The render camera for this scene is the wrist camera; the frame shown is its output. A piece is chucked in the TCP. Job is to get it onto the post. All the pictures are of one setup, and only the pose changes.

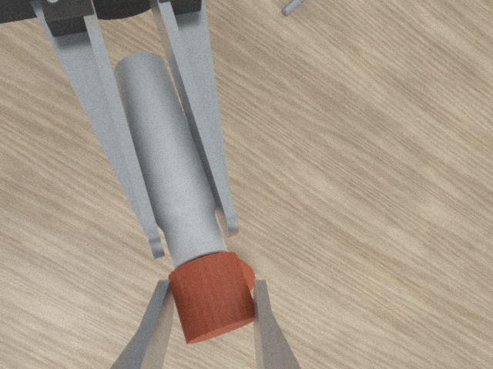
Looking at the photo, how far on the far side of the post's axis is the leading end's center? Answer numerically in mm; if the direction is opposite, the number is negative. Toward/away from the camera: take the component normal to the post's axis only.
-0.3
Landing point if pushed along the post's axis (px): [202, 262]
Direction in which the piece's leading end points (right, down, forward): [-0.34, -0.86, 0.37]

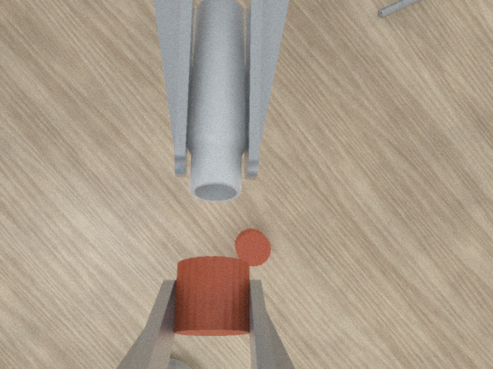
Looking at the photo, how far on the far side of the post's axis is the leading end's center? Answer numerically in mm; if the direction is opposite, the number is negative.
0.0
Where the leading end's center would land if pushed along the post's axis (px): [215, 192]
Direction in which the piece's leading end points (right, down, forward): [-0.01, -0.91, 0.40]

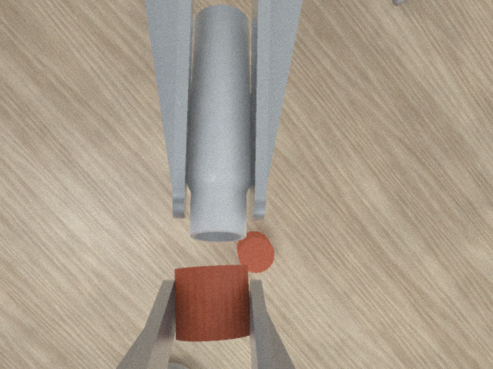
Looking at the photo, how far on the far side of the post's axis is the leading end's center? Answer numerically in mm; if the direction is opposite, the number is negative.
4.6
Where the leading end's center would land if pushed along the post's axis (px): [212, 239]
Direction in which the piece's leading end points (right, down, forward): [-0.06, -0.97, 0.23]
